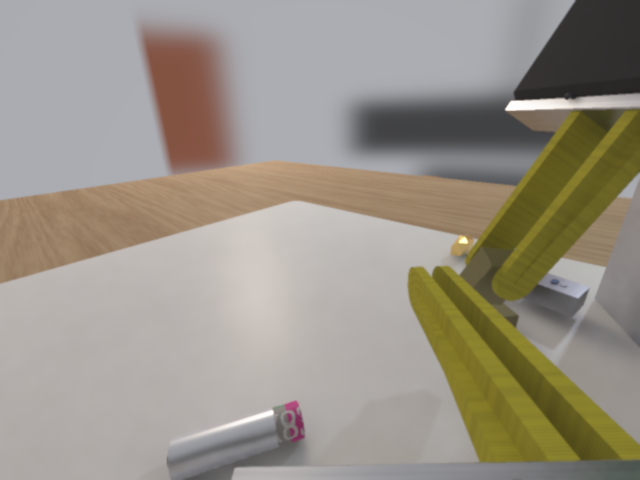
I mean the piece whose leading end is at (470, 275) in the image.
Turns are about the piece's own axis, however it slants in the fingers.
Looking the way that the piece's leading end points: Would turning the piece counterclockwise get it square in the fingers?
no
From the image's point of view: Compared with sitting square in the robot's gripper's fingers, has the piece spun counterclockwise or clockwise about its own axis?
clockwise
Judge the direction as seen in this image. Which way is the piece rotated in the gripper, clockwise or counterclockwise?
clockwise
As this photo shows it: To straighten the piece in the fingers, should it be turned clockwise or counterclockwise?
counterclockwise
